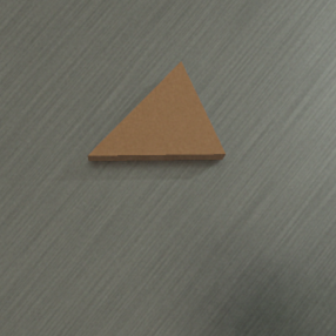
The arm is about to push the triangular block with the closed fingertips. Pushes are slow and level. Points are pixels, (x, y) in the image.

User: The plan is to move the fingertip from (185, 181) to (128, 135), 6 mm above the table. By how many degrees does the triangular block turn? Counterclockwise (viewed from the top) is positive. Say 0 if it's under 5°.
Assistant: -26
